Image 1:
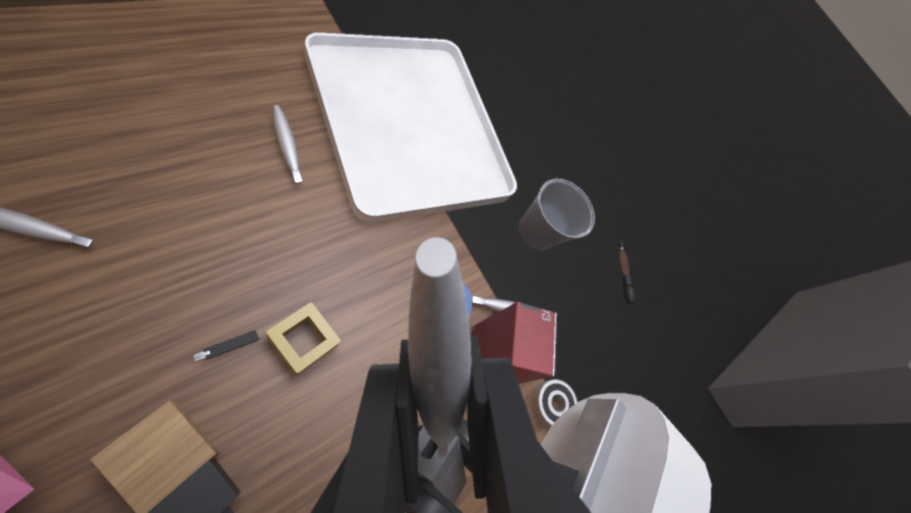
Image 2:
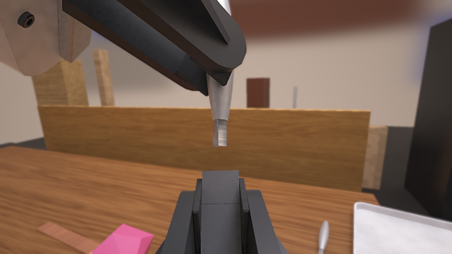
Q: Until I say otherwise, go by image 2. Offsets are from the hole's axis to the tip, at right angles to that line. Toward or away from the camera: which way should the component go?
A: Away from the camera
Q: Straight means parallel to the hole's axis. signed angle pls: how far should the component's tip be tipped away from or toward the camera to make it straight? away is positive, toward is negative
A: -5°
